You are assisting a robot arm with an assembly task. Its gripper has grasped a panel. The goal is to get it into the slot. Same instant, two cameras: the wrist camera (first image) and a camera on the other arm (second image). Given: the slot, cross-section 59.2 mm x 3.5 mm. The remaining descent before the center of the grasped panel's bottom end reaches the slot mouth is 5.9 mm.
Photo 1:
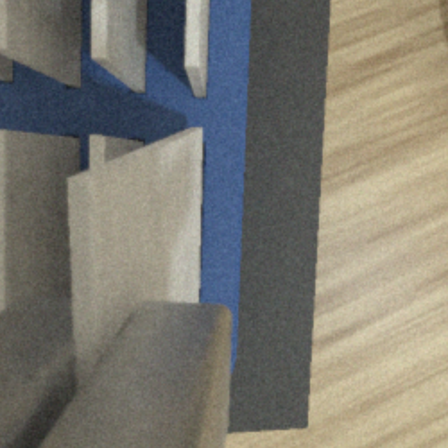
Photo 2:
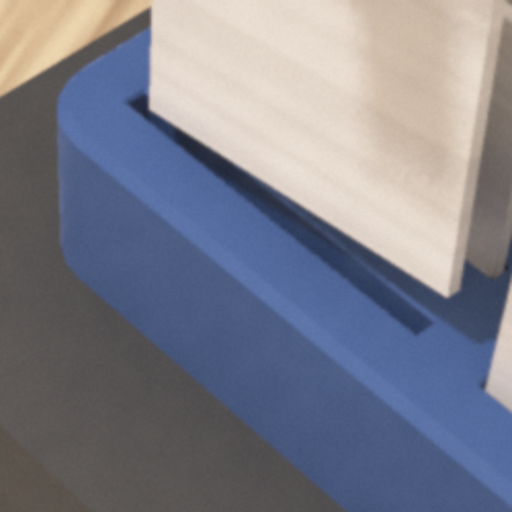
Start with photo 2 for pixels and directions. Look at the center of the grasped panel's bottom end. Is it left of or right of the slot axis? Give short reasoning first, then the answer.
Leading end at [295, 195], slot at [274, 206]
Gap along the axis ≈ 5.9 mm
Pushed straight in, it lands at [292, 224]
Its miss has a component of 20.1 px right
Scale that way ≈ 7.09 px/mm
Offset = 20.1 / 7.09 = 2.8 mm
So: right

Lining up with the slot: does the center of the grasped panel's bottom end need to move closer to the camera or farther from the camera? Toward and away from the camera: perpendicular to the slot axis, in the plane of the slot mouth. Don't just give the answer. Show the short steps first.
Leading end at [295, 195], slot at [274, 206]
Gap along the axis ≈ 5.9 mm
Pushed straight in, it lands at [292, 224]
Its miss has a component of 17.1 px closer to the camera
Scale that way ≈ 5.2 px/mm
Offset = 17.1 / 5.2 = 3.3 mm
So: farther

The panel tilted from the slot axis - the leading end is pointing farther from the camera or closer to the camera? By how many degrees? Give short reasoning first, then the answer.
If it were straight, the panel would be seen about 44° from end-on
It's seen about 55° from end-on
Its tail end leans 55 - 44 = 11° farther from the camera, so its leading end points closer to the camera
So: closer, 11 degrees
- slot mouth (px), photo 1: [193, 254]
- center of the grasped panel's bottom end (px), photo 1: [195, 242]
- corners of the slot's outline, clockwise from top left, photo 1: [190, 142], [204, 142], [197, 362], [183, 363]
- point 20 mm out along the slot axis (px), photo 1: [190, 273]
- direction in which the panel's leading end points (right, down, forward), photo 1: [-0.06, -0.22, 0.97]
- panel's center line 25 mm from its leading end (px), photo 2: [309, 37]
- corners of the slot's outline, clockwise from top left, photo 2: [127, 101], [144, 90], [434, 320], [417, 333]
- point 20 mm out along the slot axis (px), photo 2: [284, 102]
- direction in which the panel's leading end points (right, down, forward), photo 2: [0.00, 0.72, 0.69]
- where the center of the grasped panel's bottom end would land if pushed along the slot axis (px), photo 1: [196, 238]

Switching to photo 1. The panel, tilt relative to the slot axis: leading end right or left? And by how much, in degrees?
right, 8 degrees
